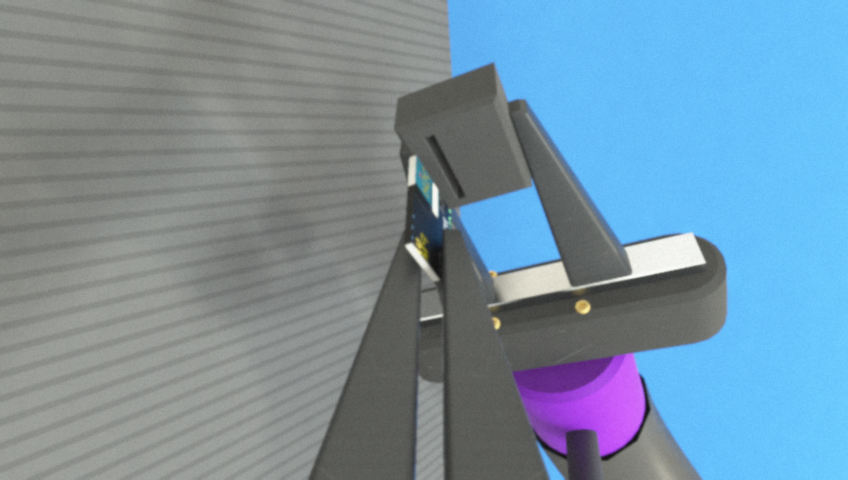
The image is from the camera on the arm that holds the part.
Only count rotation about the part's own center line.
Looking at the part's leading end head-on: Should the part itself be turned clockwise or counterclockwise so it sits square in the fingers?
Counterclockwise
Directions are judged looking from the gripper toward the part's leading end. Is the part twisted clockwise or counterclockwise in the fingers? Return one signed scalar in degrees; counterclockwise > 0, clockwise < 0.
+26
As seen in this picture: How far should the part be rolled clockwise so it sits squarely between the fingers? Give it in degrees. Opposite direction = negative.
+26
